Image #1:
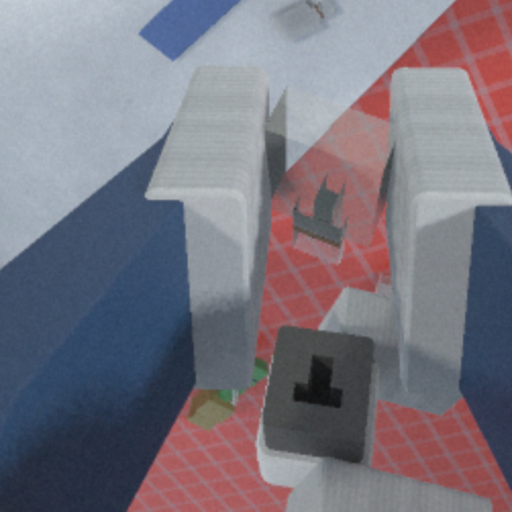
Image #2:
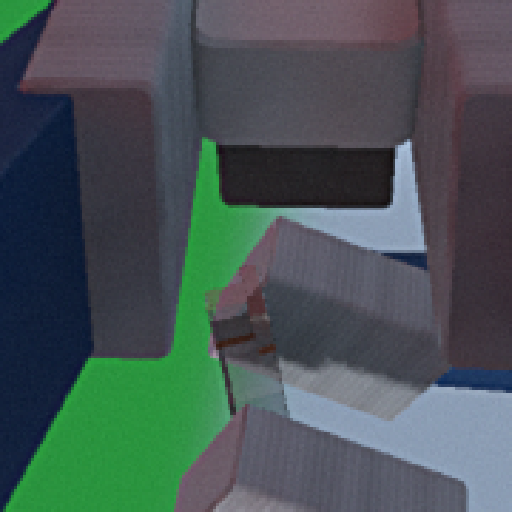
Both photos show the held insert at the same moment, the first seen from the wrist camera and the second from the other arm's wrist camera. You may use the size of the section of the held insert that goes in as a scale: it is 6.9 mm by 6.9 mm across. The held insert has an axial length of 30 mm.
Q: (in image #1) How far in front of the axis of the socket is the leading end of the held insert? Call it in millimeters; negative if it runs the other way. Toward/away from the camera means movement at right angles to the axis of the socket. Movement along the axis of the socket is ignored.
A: -8

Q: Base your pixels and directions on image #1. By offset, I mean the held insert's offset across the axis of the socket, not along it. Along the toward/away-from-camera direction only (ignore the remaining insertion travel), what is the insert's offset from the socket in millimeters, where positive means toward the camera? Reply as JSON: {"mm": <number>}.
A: {"mm": -8}

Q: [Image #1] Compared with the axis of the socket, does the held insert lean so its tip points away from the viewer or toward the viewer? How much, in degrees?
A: 7° away

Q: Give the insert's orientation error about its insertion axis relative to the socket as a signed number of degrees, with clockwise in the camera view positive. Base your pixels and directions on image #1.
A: 14°

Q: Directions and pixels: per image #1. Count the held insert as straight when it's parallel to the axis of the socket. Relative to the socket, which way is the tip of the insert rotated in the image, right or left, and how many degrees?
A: Left, 2 degrees

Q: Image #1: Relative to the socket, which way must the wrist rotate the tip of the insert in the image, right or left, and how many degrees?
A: Right, 2 degrees

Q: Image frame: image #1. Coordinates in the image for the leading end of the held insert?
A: (324, 236)

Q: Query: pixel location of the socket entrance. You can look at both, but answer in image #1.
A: (319, 379)

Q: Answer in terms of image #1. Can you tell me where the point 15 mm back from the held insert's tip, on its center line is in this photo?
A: (328, 187)

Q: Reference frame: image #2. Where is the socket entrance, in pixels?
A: (306, 136)

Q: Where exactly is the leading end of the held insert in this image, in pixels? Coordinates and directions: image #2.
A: (233, 294)

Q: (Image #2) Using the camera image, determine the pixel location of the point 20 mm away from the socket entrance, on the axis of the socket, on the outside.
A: (305, 251)

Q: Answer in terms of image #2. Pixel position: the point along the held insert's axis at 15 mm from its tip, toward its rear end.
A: (250, 366)

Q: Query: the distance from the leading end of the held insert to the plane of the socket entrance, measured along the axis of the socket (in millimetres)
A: 30

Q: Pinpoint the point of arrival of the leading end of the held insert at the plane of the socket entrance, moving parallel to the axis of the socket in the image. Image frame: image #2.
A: (223, 130)

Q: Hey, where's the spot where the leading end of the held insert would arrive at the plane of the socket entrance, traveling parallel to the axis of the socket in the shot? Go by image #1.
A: (323, 329)
